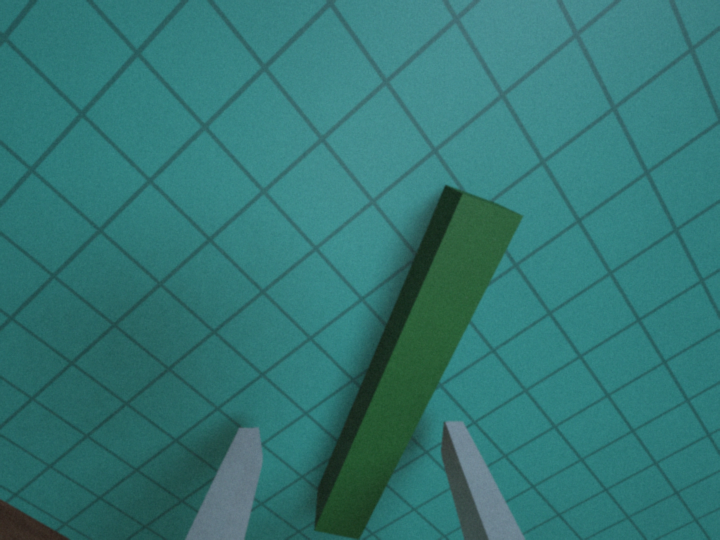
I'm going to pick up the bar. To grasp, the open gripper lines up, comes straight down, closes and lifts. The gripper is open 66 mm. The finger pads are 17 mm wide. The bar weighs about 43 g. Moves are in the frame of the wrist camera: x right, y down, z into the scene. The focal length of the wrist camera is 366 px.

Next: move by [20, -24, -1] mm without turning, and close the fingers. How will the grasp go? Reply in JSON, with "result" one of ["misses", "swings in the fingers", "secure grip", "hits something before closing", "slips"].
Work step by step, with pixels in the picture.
Open fingertips: [316, 375] and [497, 370]
Their height above the table: 7 mm
Way in: clear.
The fingers overlap it by 12 mm from their tips.
Width at the pads: 25 mm
Once gripped, the pads press on it head-on.
Weight: about 43 g
Center of mass: [397, 382], 3 mm horizontally from the middle of where it's gripped
The pads can hold that.
Answer: {"result": "secure grip"}

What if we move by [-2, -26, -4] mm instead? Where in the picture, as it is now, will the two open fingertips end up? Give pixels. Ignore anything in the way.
[252, 372] and [440, 367]

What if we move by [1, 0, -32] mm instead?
[232, 497] and [471, 488]

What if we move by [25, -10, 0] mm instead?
[329, 413] and [509, 408]

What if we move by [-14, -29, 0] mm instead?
[222, 361] and [404, 357]
